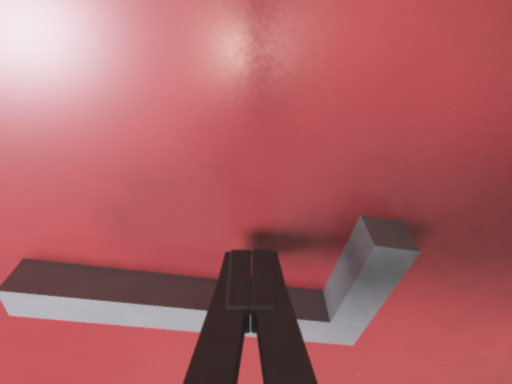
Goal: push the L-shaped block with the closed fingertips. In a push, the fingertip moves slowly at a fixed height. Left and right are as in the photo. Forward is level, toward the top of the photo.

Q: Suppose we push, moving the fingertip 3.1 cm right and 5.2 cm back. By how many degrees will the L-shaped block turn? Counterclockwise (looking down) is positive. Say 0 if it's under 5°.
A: -15

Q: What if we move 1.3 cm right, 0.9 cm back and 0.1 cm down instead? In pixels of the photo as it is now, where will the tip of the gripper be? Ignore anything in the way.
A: (281, 274)

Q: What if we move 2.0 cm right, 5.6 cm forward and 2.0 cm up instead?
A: (331, 171)

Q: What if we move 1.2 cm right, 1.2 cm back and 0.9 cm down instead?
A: (276, 265)

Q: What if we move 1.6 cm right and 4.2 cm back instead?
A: (283, 320)

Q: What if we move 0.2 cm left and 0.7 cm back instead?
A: (247, 274)
